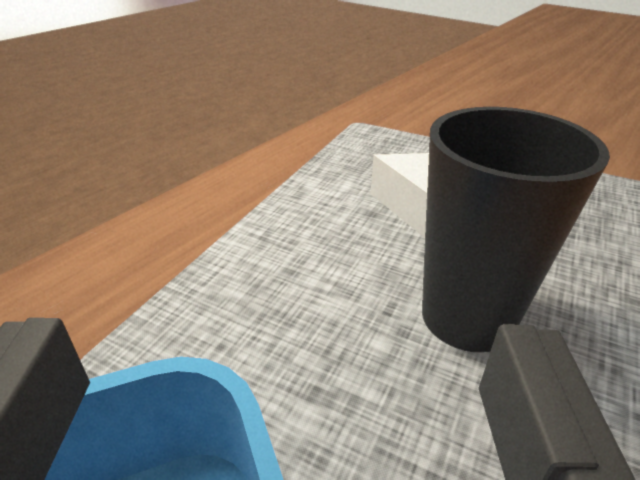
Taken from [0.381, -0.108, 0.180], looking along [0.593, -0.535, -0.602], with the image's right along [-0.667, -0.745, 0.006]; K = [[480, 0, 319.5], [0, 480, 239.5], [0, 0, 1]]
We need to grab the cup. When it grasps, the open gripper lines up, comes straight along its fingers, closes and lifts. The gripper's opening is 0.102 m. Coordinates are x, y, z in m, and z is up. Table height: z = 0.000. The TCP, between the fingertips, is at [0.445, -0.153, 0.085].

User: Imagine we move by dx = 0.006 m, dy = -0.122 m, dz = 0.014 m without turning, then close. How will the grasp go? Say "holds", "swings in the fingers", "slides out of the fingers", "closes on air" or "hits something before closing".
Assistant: holds

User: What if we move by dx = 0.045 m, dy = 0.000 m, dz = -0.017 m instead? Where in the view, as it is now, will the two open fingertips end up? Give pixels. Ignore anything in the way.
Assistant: [42, 304] and [354, 309]

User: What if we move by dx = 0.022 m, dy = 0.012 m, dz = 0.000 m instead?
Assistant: [1, 327] and [389, 333]

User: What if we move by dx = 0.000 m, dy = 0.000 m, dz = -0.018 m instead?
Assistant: [98, 396] and [472, 402]

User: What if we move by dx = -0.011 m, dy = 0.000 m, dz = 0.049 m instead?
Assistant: [18, 205] and [600, 213]

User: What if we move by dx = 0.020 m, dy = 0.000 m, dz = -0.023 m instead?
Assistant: [76, 362] and [412, 368]

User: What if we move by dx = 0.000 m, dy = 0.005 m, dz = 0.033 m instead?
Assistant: [6, 255] and [510, 262]
